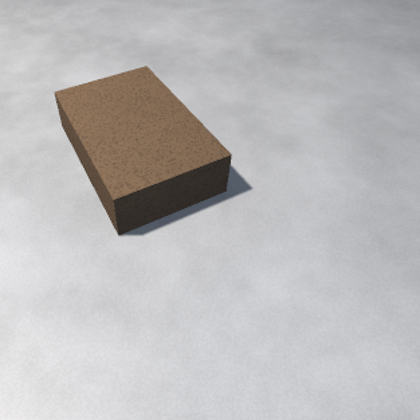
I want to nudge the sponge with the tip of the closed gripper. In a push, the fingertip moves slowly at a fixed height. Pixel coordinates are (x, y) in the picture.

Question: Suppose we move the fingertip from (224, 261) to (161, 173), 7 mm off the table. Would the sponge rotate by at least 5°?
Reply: No.
